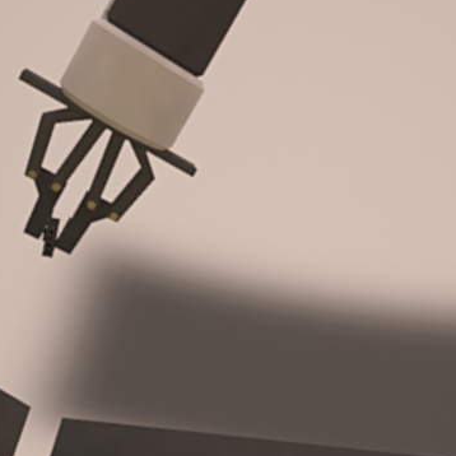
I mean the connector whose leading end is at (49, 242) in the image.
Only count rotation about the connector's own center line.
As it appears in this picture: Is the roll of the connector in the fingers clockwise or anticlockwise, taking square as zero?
Anticlockwise
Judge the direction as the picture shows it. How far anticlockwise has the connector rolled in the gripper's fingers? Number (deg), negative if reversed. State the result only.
17
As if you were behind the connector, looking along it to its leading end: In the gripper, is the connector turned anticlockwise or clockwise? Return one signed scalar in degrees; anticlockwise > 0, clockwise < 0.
-17
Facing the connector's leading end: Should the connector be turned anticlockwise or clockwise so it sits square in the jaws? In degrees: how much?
17° clockwise
